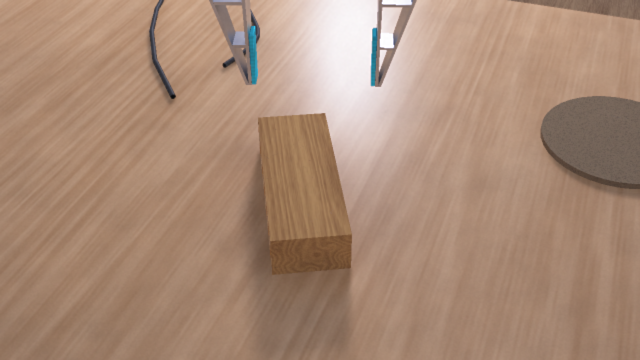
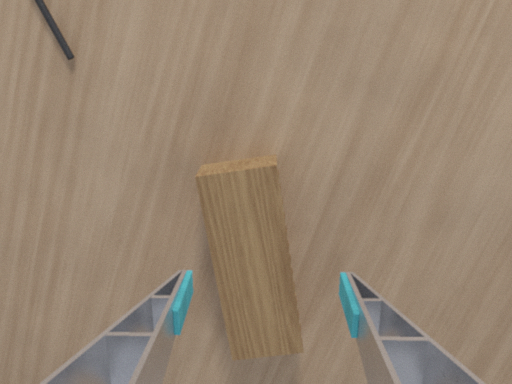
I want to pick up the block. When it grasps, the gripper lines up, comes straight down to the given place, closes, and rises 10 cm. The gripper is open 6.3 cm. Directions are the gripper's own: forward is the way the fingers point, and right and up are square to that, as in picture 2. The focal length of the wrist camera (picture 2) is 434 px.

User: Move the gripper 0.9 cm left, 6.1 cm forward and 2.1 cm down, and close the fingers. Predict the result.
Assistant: It's held firmly, and lifts cleanly.

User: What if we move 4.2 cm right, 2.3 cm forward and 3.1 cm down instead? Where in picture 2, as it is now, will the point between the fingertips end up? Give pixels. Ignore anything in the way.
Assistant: (348, 315)

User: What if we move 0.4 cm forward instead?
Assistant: (265, 277)

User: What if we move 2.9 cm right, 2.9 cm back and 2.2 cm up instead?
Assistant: (347, 271)

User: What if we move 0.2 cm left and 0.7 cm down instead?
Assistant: (260, 296)
